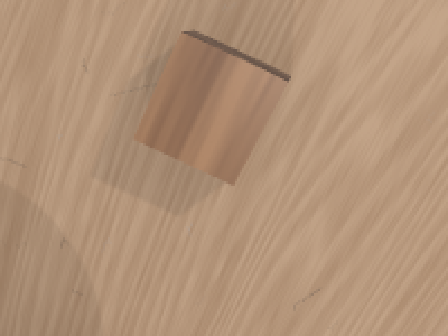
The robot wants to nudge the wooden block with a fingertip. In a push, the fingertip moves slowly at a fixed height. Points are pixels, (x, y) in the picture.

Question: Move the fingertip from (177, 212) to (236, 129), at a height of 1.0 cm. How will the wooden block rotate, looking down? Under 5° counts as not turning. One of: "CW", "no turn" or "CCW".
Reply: CCW
